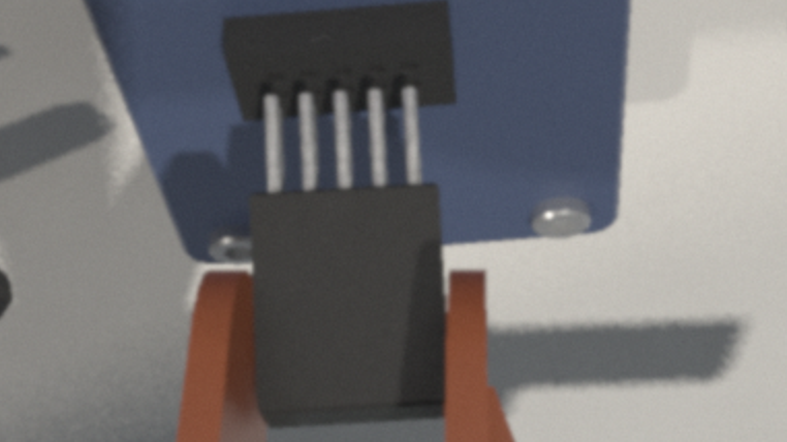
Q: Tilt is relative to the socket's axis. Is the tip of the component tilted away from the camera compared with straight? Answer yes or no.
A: no
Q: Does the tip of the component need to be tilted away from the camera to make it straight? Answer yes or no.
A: yes
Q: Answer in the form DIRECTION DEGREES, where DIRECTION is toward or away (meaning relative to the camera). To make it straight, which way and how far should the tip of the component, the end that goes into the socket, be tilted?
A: away 12
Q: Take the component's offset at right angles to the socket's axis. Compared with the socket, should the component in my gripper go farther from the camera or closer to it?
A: It should go farther from the camera.
